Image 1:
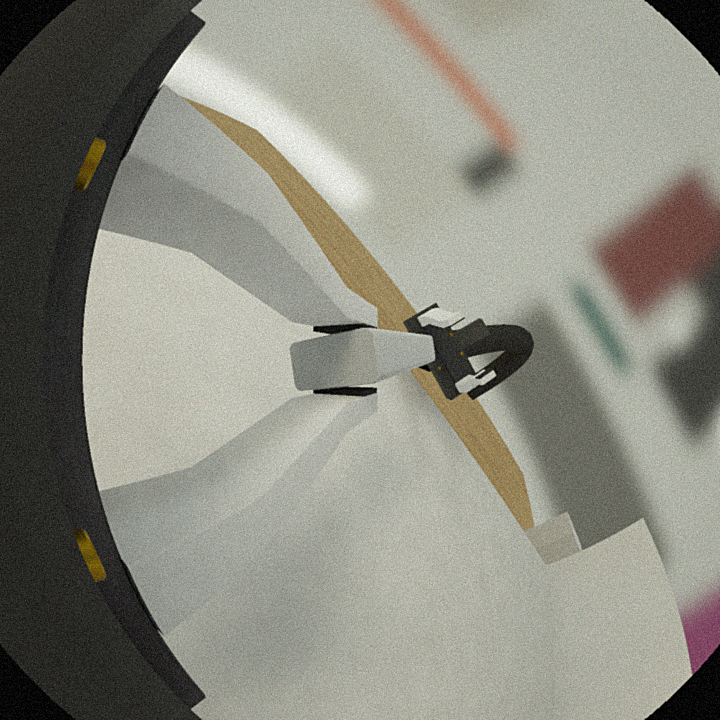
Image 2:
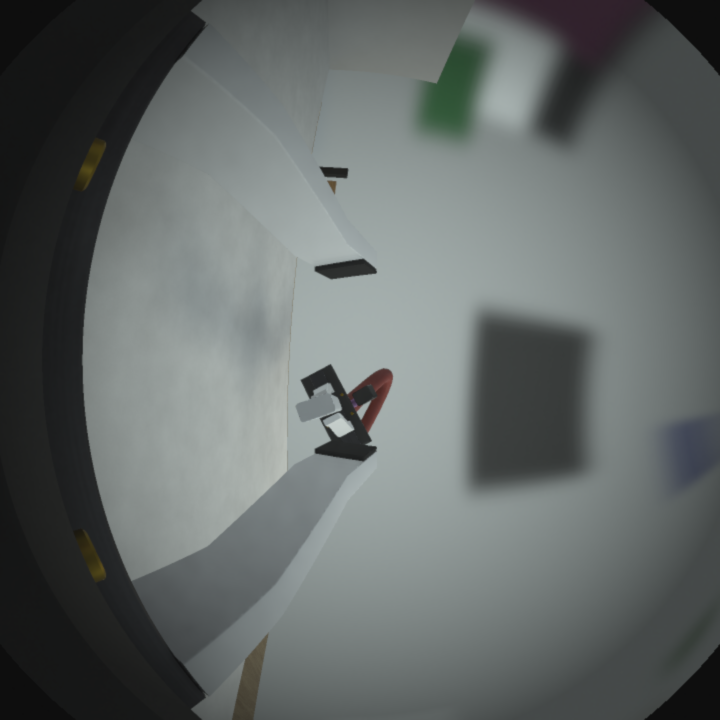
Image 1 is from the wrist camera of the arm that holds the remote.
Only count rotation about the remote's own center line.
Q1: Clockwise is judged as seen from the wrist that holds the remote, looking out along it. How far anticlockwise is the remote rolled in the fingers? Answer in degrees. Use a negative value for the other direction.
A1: 8
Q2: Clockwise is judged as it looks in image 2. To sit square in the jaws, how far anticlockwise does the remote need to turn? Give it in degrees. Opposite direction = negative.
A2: 8
